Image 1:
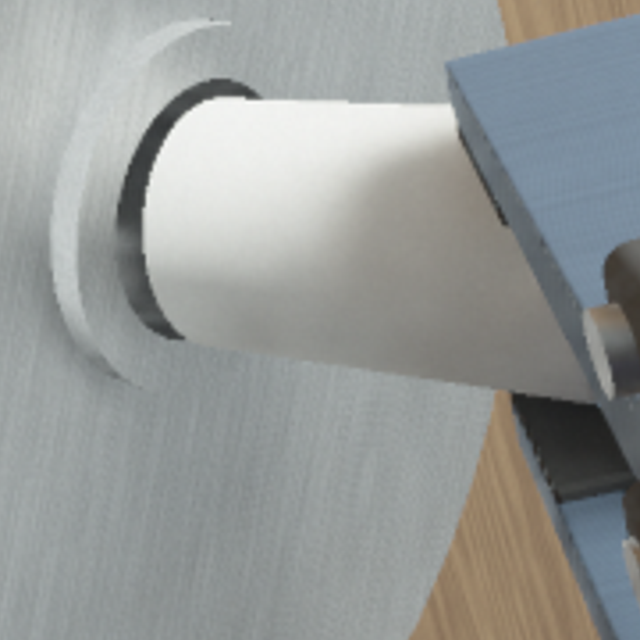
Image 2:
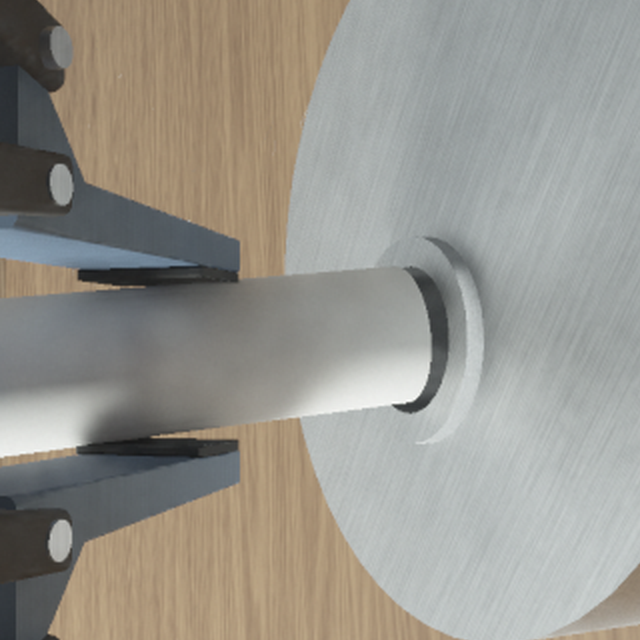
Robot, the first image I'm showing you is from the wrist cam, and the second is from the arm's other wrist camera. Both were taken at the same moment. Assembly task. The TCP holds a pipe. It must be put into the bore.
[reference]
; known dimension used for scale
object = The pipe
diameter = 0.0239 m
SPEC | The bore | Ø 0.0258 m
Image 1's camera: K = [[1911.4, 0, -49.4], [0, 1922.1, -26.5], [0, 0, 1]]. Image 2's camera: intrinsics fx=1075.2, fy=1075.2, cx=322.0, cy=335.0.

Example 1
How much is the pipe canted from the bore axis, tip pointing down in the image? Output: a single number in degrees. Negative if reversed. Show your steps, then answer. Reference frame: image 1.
Tip at (221, 222)
30 mm back along its center line: (502, 247)
If it were straight, that would be at (493, 296)
The difference has a component of 49.4 px up in the image
At about 11.74 px/mm, that's 49.4 / 11.74 = 4.2 mm
Its rear end leans asin(4.2 / 30) = 8° that way, so its tip points down in the image
Final answer: +8

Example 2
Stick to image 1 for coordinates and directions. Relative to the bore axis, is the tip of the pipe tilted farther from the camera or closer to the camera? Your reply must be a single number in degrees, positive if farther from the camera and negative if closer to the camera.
0
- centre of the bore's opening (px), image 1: (205, 209)
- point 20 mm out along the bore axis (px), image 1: (376, 256)
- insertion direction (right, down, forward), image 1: [-0.67, -0.12, 0.73]
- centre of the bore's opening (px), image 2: (407, 340)
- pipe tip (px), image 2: (398, 334)
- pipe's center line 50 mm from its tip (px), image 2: (114, 365)
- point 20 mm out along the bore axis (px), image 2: (305, 339)
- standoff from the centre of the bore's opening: 1.8 mm
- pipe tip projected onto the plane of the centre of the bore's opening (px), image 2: (407, 334)
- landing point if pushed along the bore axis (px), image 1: (207, 218)
